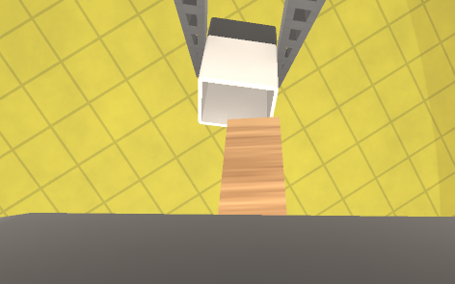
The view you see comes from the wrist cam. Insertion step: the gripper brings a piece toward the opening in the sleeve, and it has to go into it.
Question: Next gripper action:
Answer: Tilt the piece's back end 4.5° away from the camera, pivoting on its tip. Roll it 10.6° clockwise, as seen from its back end. Move the piece 8.5 mm left and 6.7 mm toward the camera. Then push it straight in.
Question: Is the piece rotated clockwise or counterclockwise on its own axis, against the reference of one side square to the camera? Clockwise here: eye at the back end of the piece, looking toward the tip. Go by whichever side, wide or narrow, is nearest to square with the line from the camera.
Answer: counterclockwise
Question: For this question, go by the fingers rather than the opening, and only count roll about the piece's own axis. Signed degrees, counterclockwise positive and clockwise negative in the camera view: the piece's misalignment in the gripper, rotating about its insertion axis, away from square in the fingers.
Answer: 3.7°
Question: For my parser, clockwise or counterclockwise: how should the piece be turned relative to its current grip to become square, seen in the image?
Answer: clockwise
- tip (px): [254, 129]
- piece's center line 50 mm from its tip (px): [253, 206]
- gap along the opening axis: 6.1 mm
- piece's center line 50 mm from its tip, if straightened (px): [251, 214]
